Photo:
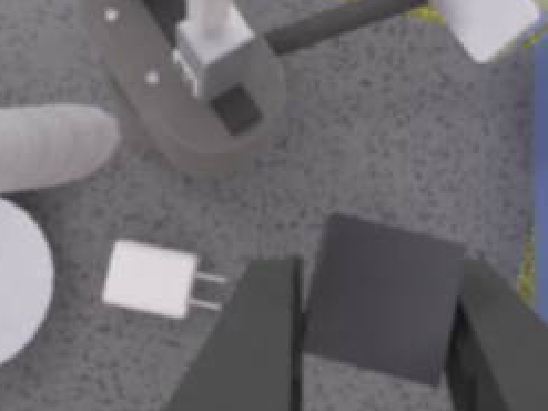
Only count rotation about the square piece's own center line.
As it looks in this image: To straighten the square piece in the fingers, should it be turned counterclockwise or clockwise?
counterclockwise
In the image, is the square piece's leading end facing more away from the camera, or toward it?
away
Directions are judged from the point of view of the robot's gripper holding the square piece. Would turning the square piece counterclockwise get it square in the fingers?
yes
